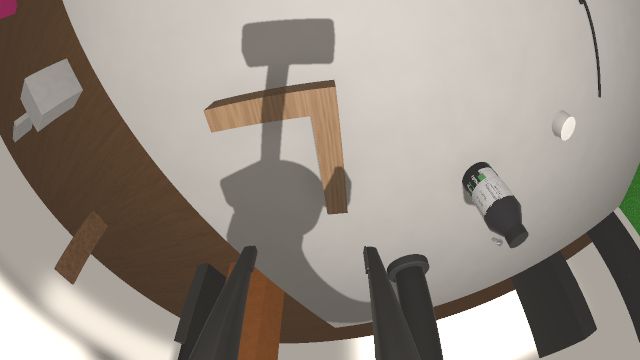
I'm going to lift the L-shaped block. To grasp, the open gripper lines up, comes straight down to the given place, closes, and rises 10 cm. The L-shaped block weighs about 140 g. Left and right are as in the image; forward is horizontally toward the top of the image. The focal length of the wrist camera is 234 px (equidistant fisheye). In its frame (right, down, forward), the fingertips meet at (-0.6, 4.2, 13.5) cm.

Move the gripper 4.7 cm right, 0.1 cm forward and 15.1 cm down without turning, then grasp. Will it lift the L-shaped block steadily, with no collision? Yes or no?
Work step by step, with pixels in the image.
Open fingertips: (329, 134) and (386, 134)
Their height above the table: 1.5 cm
Way in: a finger hits the L-shaped block at (329, 143).
Answer: No

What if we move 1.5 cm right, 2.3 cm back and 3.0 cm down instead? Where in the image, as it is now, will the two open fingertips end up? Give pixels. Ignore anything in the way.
(289, 235) and (374, 233)

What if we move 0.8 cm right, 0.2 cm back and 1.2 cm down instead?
(272, 236) and (373, 235)
